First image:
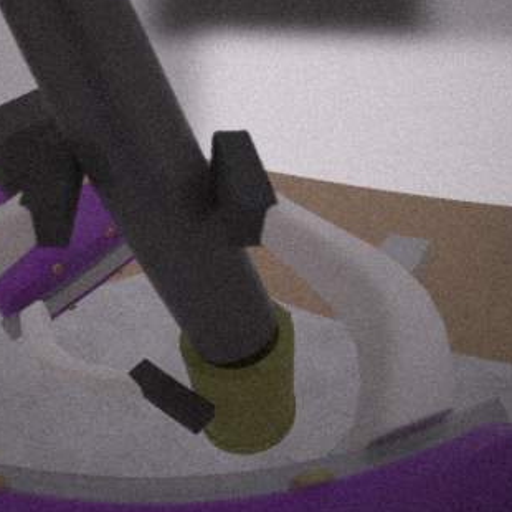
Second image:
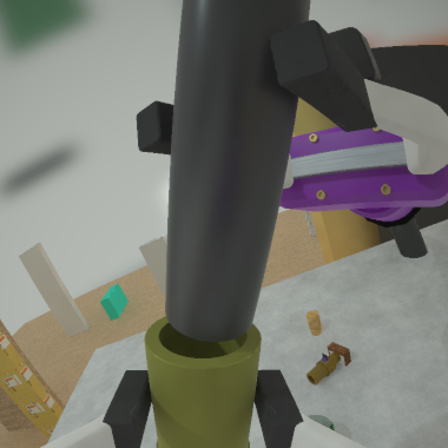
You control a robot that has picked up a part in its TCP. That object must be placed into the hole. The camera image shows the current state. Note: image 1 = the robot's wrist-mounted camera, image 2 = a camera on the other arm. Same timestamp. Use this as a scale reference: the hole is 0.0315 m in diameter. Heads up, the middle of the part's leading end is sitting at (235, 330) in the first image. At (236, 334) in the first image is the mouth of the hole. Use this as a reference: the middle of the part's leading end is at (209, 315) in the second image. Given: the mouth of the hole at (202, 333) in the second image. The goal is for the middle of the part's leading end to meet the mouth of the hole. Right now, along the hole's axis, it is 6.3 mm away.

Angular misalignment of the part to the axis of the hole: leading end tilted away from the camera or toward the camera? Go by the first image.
toward
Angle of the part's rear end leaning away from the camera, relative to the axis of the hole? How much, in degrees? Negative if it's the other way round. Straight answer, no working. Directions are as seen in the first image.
+5
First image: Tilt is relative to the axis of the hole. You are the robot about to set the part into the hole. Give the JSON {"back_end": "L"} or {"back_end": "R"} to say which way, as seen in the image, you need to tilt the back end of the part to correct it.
{"back_end": "R"}
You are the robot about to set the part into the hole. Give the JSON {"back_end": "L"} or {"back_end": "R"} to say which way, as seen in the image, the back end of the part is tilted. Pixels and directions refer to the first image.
{"back_end": "L"}
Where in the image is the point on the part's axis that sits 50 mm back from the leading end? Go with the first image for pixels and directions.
(177, 224)
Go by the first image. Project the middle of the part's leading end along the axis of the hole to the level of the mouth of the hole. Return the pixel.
(237, 340)
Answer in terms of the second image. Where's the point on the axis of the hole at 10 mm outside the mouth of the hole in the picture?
(202, 308)
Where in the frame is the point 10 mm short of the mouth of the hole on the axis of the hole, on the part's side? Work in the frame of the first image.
(233, 317)
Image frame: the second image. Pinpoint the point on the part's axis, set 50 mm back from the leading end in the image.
(227, 171)
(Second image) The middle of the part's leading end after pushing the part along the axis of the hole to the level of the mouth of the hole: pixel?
(209, 330)
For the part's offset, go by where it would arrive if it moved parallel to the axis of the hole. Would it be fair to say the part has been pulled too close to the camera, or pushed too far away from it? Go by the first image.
pulled
